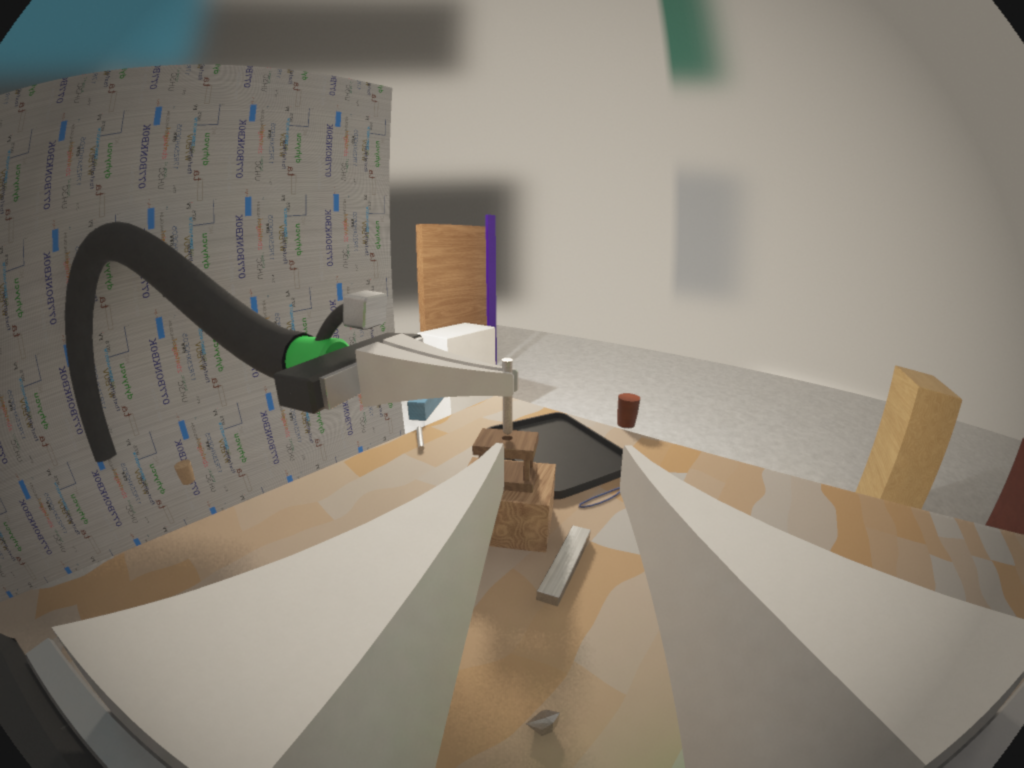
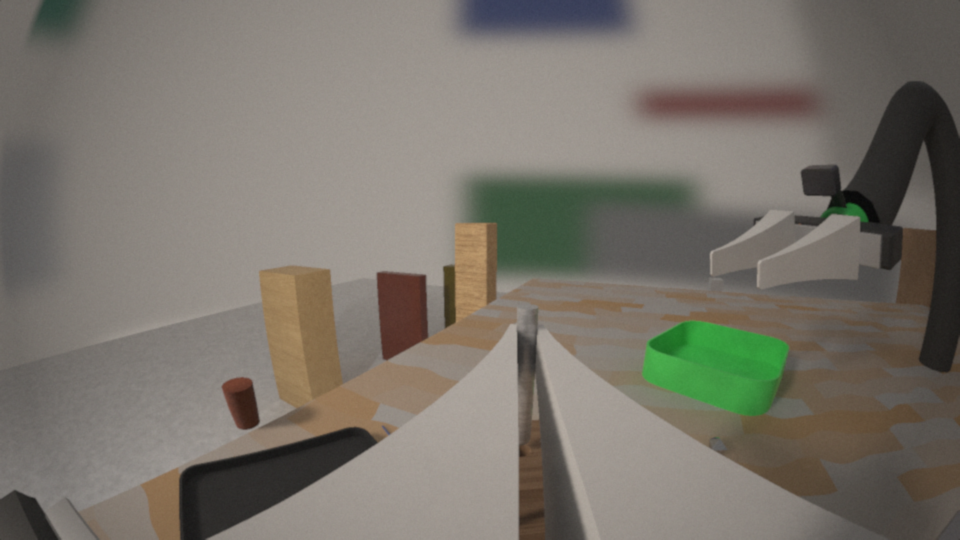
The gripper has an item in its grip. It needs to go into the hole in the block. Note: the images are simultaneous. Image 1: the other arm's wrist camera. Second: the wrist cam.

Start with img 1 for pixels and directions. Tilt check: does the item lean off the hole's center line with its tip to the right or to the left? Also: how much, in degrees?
0 degrees
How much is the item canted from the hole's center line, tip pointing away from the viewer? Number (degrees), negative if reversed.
0
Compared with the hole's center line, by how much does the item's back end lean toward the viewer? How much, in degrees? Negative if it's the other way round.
0
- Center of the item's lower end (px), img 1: (507, 434)
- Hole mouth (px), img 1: (507, 437)
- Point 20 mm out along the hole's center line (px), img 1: (507, 413)
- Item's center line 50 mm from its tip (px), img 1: (507, 369)
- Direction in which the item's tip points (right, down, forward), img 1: [0.00, 0.94, 0.33]
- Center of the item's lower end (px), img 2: (520, 443)
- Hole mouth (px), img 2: (520, 450)
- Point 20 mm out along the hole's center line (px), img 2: (523, 409)
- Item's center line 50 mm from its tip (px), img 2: (527, 327)
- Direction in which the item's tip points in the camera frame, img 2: [0.00, 0.99, 0.15]
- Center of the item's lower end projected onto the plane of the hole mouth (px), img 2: (520, 449)
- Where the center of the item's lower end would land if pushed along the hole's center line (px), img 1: (507, 438)
